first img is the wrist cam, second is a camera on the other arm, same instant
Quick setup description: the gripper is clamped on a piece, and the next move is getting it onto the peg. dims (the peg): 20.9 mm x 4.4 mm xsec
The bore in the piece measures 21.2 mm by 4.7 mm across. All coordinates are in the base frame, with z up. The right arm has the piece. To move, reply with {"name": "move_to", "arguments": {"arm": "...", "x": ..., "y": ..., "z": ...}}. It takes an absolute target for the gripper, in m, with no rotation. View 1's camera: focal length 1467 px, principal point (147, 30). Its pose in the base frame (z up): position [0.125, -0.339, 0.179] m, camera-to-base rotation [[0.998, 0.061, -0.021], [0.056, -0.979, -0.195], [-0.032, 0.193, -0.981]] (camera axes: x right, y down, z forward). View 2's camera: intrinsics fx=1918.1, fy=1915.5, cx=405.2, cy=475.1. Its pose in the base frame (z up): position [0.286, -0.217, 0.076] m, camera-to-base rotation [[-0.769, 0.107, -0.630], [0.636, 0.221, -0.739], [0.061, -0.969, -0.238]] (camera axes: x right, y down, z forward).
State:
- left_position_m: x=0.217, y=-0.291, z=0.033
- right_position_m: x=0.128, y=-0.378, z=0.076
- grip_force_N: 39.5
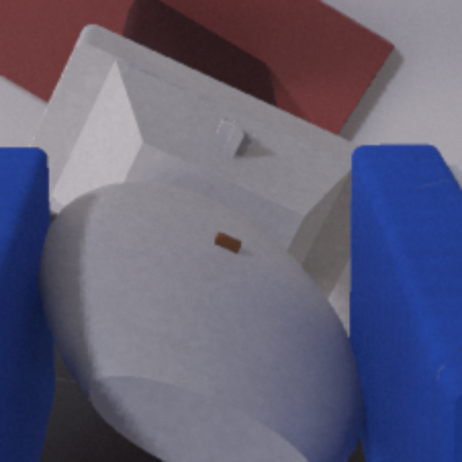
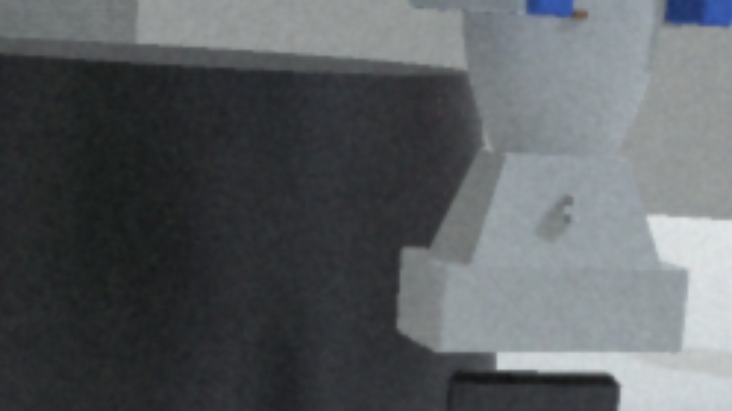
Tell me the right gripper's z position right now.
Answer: 0.076 m
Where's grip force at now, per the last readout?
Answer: 39.5 N
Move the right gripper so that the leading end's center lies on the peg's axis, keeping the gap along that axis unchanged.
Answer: {"name": "move_to", "arguments": {"arm": "right", "x": 0.128, "y": -0.378, "z": 0.076}}
